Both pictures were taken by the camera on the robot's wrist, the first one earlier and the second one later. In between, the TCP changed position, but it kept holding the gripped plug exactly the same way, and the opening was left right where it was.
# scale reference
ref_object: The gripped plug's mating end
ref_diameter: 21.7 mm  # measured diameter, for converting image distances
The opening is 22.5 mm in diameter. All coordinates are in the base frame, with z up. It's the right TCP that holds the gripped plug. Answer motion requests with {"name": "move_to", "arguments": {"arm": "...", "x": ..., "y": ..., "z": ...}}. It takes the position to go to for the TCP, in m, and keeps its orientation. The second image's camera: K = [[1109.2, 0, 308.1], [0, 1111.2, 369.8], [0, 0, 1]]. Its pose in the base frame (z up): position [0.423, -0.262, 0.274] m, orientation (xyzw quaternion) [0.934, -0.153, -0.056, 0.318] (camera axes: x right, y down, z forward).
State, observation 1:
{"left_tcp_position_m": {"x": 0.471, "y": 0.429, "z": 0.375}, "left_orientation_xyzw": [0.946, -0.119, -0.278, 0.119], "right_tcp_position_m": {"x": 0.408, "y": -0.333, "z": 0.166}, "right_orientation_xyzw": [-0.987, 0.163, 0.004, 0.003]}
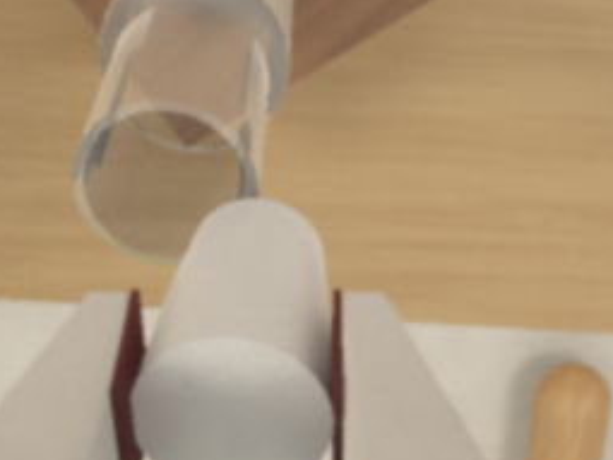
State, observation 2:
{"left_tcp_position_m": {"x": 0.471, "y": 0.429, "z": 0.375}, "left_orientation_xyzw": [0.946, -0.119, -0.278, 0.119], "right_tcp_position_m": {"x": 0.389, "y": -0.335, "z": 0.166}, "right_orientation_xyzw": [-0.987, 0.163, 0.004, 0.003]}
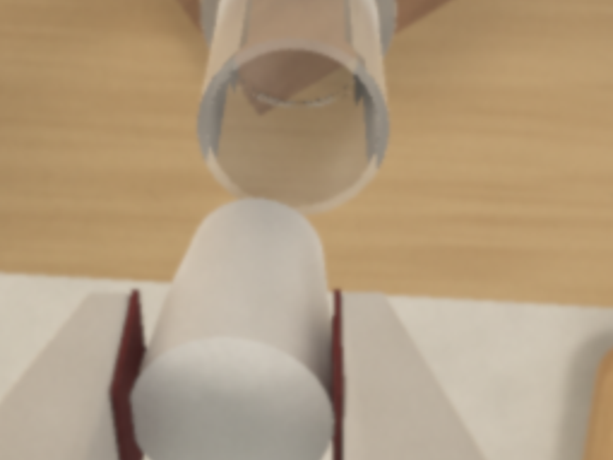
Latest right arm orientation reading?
[-0.987, 0.163, 0.004, 0.003]

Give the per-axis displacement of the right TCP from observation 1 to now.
{"x": -0.019, "y": -0.002, "z": 0.000}

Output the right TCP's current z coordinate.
0.166 m
